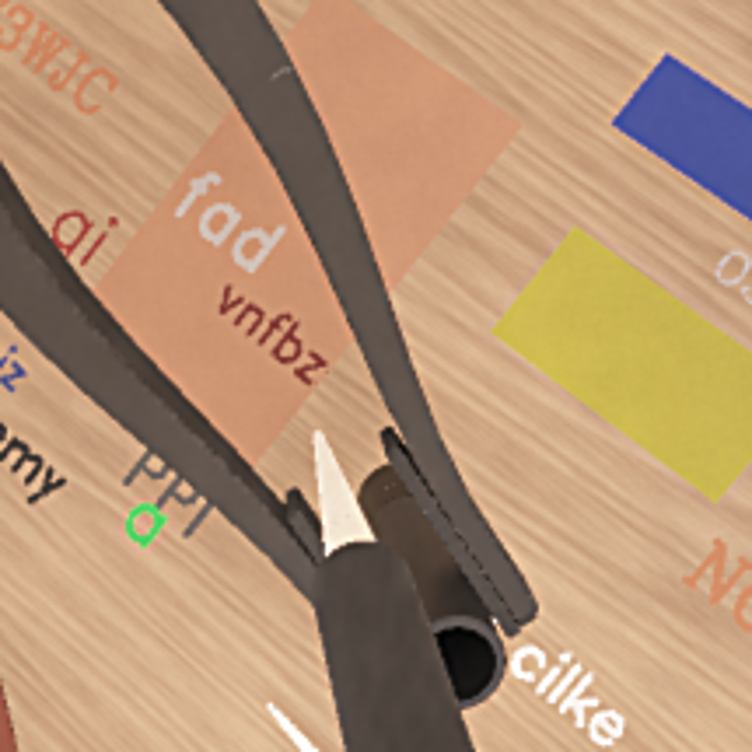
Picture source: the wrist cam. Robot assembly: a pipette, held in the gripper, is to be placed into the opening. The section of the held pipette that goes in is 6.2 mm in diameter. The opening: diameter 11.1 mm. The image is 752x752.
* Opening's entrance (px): [455, 664]
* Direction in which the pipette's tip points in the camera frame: [-0.03, -0.36, 0.93]
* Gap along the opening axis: 17.8 mm
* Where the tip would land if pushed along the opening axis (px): [308, 398]

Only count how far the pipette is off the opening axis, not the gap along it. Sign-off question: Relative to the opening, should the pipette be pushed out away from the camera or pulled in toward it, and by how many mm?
Out away from the camera, 41.8 mm

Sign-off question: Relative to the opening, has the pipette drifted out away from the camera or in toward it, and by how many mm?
In toward the camera, 41.8 mm
